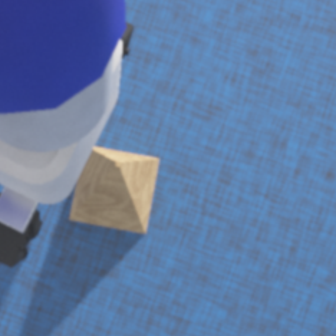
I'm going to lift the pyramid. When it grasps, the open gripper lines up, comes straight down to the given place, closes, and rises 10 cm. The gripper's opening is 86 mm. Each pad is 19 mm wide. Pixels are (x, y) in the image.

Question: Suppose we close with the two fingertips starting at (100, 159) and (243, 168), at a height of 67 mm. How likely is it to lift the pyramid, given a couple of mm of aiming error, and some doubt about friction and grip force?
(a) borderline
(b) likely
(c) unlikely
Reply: a
